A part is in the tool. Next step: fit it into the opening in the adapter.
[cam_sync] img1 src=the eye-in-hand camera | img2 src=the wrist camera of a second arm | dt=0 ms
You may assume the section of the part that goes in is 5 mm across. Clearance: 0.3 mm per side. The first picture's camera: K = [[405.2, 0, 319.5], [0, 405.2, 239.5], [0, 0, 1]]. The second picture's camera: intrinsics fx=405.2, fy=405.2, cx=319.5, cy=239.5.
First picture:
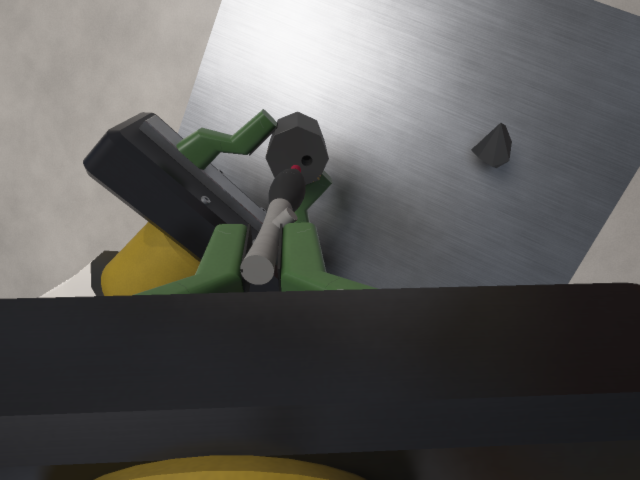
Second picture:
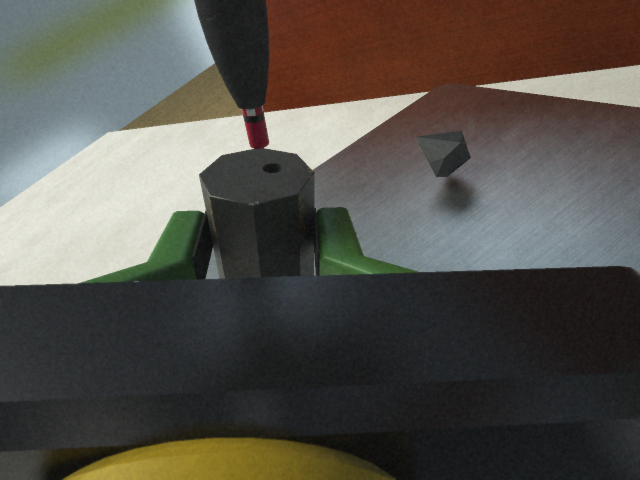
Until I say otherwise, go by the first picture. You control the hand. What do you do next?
Swing the part's rear end 5° to the right and 3° further from the camera, pivoting on its tip. Move the part 5.3 mm to the right and 1.6 mm nearer to the camera. Then slide it straight in.

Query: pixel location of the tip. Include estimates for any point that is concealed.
(295, 169)

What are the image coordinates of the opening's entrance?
(306, 160)

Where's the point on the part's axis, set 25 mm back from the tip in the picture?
(289, 185)

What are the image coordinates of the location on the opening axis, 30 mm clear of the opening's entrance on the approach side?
(308, 181)

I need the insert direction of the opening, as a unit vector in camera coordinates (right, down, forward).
[-0.05, -0.46, 0.89]

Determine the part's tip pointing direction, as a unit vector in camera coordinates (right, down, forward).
[0.05, -0.42, 0.91]

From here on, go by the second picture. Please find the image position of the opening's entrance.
(272, 168)

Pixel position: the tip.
(259, 144)

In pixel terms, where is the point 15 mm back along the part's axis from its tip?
(247, 83)

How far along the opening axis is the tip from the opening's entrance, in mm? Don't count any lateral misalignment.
9.4 mm

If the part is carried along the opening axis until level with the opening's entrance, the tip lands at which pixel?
(262, 177)

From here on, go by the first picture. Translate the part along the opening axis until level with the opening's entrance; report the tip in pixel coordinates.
(296, 164)

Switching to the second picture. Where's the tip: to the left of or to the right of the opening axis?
Left

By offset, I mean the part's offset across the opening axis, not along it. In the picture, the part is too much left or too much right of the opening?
Too much left
